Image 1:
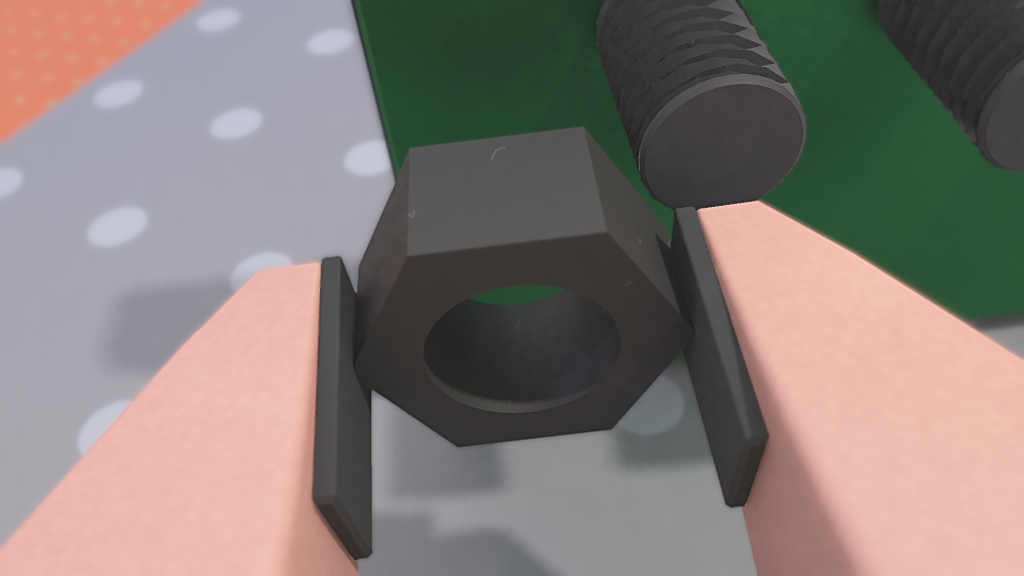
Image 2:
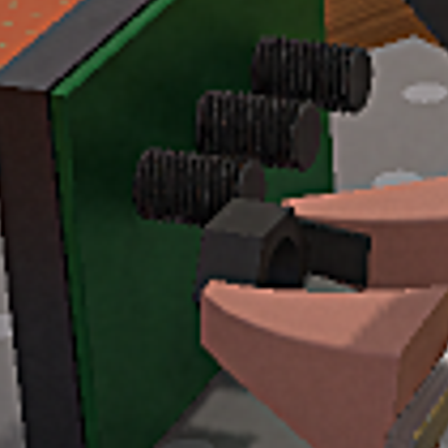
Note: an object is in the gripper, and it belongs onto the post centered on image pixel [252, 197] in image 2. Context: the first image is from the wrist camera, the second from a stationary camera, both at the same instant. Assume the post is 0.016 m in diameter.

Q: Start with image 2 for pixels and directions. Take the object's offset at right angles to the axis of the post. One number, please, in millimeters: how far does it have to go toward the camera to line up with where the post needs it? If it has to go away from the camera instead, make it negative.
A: -14.6 mm

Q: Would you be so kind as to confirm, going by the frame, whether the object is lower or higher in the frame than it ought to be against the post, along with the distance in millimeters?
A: Lower, 15.5 mm

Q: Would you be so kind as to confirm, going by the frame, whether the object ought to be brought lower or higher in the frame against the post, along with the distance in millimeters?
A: Higher, 15.5 mm

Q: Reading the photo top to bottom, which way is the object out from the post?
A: Toward the bottom
